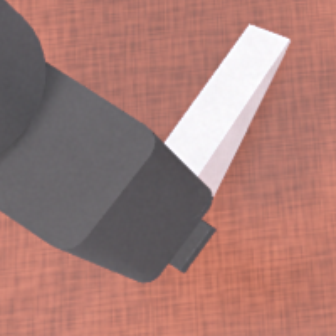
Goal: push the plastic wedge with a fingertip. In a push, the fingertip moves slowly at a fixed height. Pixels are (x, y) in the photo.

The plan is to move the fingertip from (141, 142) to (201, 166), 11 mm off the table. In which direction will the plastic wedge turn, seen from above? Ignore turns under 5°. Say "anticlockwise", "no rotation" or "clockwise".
anticlockwise
